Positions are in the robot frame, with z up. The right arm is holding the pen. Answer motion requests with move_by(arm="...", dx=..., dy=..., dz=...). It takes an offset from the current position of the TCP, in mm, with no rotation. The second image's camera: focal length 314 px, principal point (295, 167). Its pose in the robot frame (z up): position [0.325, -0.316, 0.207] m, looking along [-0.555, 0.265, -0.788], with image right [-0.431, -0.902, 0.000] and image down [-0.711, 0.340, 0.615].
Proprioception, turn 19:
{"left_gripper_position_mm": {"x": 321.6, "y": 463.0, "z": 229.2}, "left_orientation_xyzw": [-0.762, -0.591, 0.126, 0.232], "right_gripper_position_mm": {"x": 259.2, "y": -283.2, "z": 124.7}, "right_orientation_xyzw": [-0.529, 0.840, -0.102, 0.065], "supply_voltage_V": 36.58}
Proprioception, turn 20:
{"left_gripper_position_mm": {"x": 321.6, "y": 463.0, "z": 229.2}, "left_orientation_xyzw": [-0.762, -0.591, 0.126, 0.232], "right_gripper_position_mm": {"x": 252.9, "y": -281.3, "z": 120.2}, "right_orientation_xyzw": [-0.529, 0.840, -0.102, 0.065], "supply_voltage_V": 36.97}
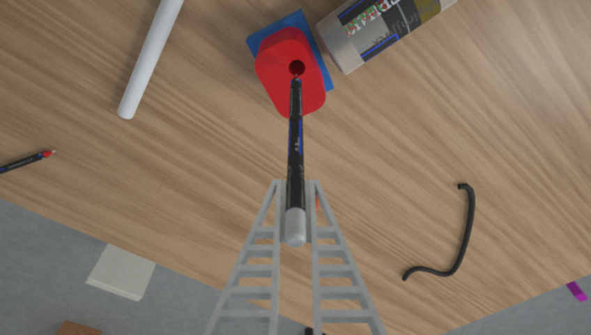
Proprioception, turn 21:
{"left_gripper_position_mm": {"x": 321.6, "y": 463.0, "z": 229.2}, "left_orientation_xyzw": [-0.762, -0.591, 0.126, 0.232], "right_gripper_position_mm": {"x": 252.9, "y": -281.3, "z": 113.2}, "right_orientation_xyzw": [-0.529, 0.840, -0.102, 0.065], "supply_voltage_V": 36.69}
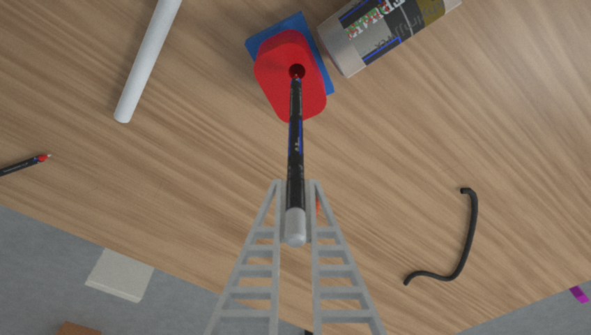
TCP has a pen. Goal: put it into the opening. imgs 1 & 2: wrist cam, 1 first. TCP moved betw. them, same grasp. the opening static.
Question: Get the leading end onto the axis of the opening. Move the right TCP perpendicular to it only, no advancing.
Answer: move_by(arm="right", dx=0.2, dy=-0.7, dz=0.0)
